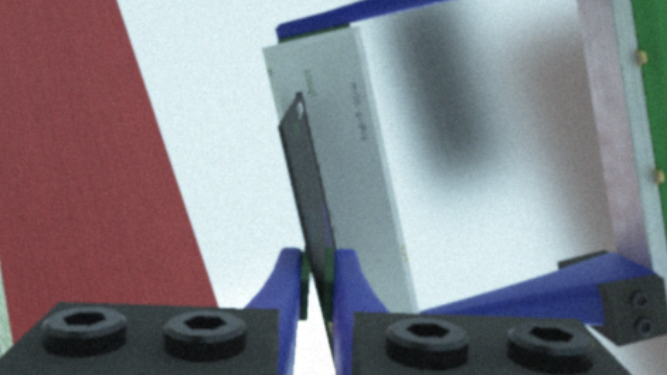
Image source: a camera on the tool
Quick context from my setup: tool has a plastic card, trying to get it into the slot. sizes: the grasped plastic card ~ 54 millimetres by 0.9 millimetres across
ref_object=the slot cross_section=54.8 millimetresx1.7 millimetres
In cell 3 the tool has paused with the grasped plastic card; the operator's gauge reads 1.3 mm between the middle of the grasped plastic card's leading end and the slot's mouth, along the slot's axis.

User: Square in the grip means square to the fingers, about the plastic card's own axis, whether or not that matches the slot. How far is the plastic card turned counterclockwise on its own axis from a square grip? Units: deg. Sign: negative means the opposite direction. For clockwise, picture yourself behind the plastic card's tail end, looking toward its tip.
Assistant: 14
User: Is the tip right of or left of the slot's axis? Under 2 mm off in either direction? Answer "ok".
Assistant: ok
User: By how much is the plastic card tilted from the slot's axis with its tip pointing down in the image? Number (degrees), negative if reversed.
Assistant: 0
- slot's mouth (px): (320, 191)
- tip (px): (320, 193)
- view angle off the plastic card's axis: 10°
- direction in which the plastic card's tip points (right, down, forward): [0.03, -0.18, 0.98]
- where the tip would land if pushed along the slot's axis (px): (320, 192)
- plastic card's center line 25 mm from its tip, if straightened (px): (320, 212)
